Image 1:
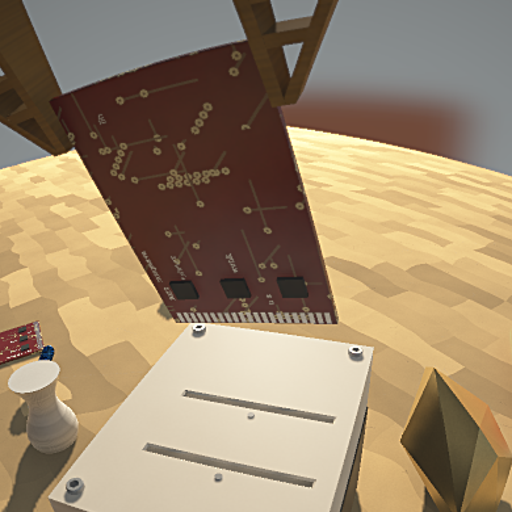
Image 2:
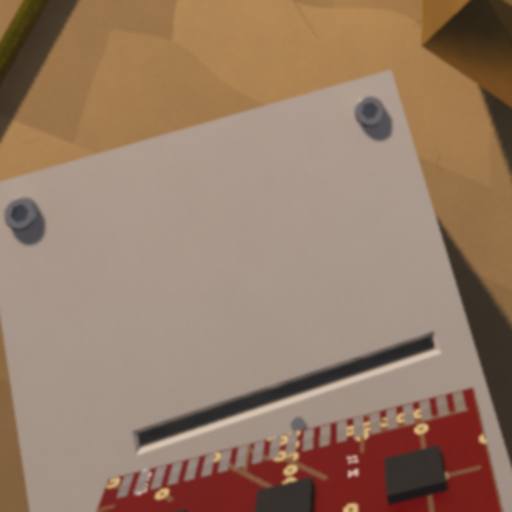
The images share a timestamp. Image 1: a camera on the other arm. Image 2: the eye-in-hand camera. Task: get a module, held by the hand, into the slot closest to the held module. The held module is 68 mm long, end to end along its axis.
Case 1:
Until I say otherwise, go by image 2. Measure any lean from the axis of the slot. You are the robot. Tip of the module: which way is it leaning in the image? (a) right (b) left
a
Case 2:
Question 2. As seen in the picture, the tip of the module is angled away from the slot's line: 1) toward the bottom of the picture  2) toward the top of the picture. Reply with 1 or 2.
2
